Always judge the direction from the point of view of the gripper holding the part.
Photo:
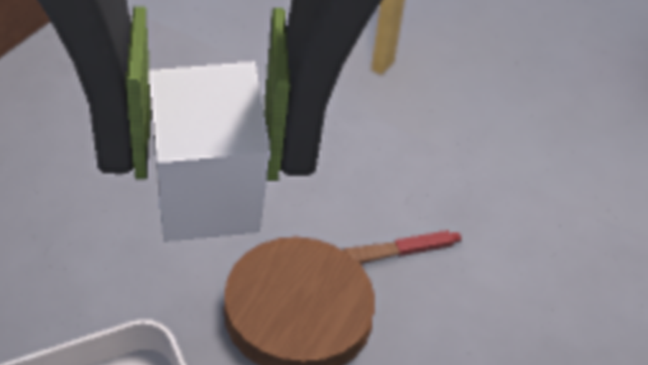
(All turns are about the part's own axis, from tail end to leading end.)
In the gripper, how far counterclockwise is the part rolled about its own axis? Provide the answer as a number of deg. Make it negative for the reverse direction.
7
